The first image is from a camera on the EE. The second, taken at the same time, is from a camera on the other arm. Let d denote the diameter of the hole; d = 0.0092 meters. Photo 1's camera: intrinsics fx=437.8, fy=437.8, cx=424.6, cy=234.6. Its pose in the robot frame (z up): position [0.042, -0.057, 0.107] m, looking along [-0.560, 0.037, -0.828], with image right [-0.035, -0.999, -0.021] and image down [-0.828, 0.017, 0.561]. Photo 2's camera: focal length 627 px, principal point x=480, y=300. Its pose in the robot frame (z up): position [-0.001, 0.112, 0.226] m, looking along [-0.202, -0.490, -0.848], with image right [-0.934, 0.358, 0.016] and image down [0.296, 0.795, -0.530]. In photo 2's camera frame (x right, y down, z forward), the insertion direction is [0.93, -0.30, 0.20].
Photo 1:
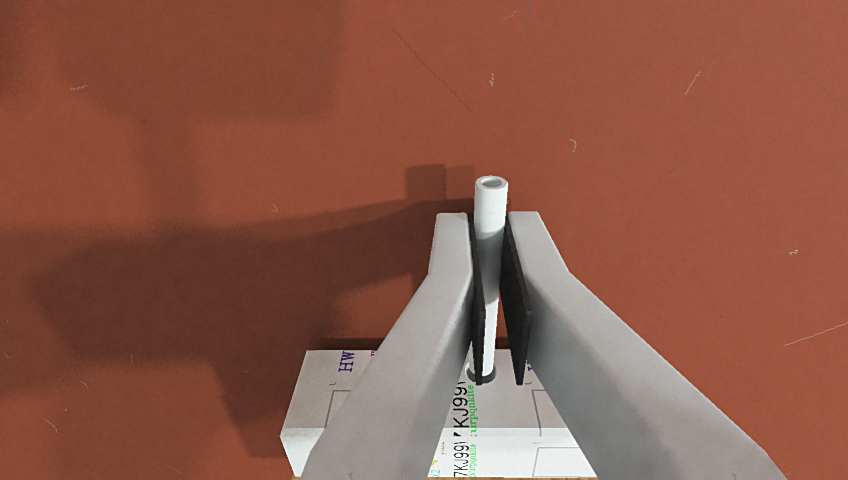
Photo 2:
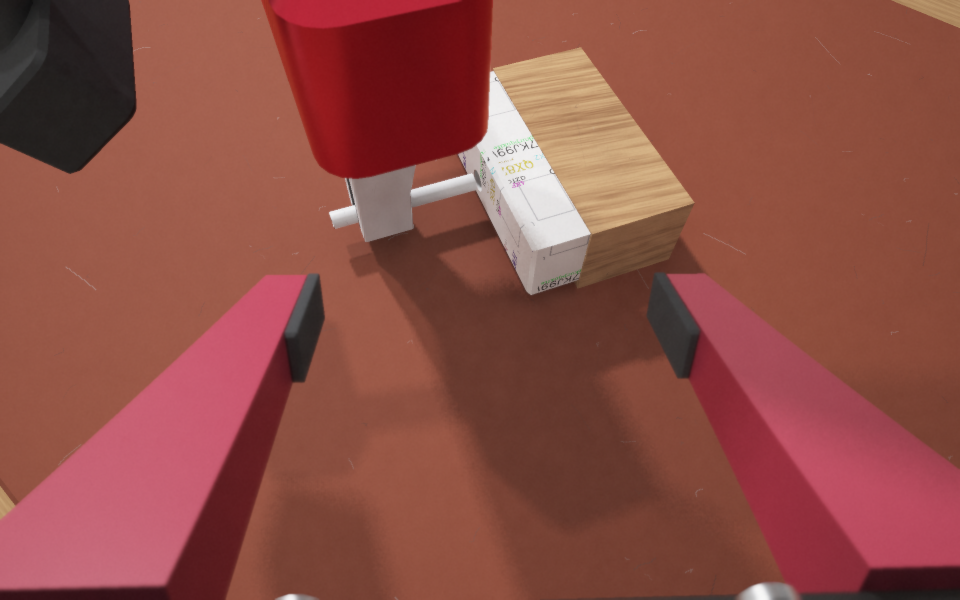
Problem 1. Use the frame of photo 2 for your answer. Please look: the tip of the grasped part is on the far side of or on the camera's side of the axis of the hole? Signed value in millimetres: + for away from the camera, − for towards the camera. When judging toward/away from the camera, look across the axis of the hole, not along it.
0
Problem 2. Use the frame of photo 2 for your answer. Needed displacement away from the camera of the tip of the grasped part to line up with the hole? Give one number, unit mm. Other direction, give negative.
0
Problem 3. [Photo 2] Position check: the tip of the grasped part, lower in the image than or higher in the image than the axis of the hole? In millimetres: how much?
0 mm
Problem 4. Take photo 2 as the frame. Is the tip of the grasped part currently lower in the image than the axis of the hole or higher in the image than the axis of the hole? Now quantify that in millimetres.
0 mm
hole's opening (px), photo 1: x=480, y=370
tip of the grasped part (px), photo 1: x=480, y=366
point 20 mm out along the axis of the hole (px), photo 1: x=483, y=325
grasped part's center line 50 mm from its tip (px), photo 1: x=488, y=234
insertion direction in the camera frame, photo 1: [0.04, 0.83, 0.56]
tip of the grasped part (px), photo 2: x=473, y=181
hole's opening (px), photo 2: x=477, y=180
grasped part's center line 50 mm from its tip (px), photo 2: x=365, y=211
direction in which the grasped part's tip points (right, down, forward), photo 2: [0.93, -0.29, 0.20]
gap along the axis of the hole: 2 mm
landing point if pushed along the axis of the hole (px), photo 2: x=477, y=180
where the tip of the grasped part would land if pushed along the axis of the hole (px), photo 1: x=480, y=370
